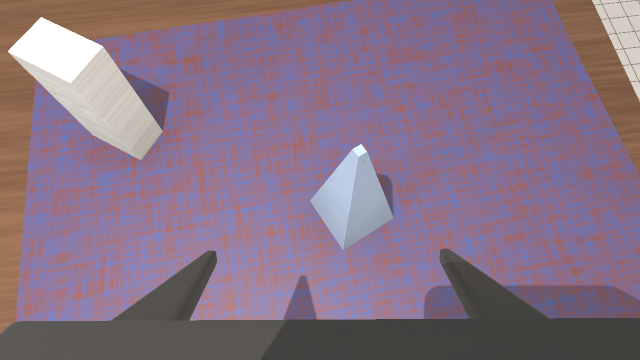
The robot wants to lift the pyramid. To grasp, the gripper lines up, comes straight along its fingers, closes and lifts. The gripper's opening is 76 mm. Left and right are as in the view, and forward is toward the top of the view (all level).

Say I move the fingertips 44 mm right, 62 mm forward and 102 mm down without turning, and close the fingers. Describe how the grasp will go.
A finger hits the pyramid on the way in.
